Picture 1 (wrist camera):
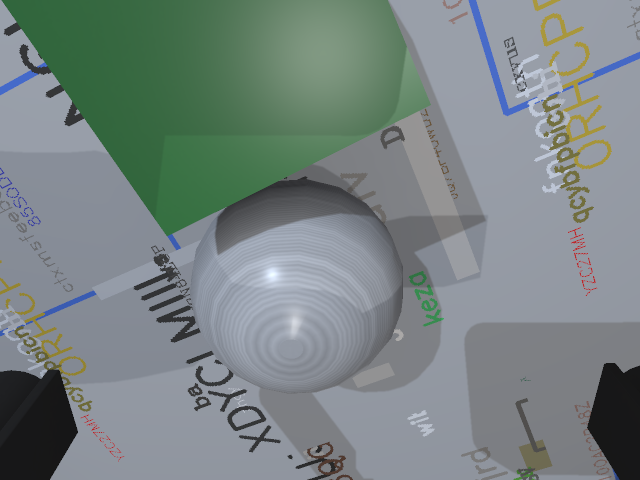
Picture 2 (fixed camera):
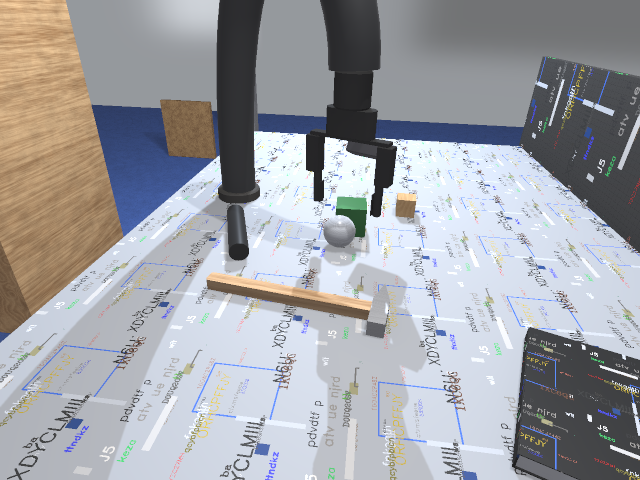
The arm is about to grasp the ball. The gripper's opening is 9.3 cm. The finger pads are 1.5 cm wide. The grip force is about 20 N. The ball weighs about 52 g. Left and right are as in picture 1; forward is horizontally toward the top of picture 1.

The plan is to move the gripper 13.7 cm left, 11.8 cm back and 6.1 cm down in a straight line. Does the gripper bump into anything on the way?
Yes
